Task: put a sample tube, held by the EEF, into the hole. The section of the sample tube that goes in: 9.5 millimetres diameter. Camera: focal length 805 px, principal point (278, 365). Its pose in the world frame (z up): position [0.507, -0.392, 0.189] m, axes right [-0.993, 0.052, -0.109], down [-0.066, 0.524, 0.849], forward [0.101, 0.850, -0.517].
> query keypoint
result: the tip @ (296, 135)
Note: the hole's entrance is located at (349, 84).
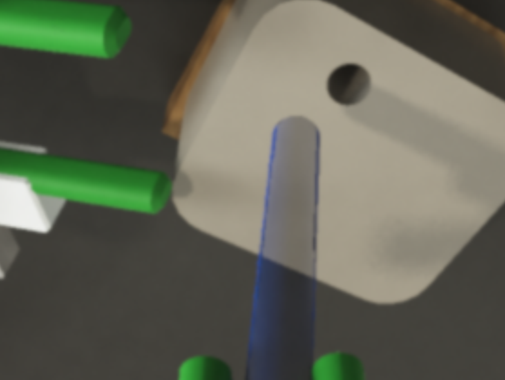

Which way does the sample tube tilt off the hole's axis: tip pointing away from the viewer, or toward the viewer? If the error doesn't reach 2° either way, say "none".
none

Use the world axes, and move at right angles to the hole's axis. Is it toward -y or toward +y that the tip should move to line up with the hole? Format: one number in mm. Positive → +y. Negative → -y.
3.9

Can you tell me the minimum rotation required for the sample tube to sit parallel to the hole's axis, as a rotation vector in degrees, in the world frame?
[-1, -3, -1]

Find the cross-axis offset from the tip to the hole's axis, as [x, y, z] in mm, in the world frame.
[-12.0, 3.9, -0.7]

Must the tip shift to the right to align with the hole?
Yes

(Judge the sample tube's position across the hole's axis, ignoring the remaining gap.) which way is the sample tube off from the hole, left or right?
left

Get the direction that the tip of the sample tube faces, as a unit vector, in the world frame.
[0.07, 0.21, -0.98]

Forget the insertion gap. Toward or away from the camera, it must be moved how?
Away from the camera

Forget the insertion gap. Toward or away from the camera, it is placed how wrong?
Too much toward the camera
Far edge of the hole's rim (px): (350, 105)
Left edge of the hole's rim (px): (326, 87)
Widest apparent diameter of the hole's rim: 46 px
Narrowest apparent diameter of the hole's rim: 41 px
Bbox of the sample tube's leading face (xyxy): [274, 115, 317, 153]
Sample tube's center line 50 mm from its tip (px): (284, 304)
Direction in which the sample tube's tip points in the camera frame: [0.05, -0.72, 0.69]
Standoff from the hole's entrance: 26.3 mm
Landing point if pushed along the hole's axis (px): (294, 70)
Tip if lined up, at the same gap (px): (356, 149)
